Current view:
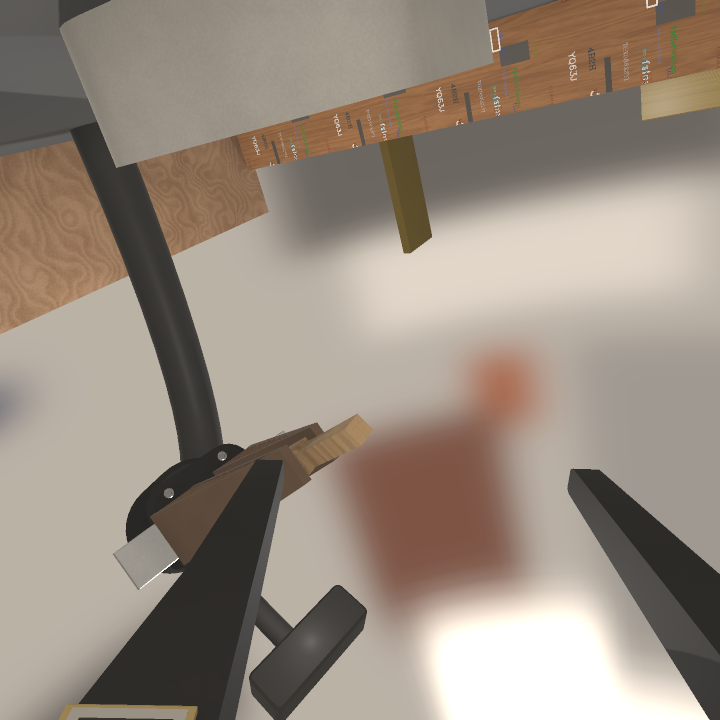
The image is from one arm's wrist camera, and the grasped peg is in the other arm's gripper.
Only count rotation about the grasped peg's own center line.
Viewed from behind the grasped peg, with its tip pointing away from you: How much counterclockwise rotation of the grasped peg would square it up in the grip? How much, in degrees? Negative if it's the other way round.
11
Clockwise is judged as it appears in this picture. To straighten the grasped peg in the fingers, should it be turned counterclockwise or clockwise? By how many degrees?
Clockwise, 11 deg
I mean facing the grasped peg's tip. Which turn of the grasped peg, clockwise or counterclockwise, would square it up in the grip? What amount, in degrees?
Clockwise, 11 deg
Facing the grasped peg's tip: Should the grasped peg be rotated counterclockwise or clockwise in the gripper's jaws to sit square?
Clockwise
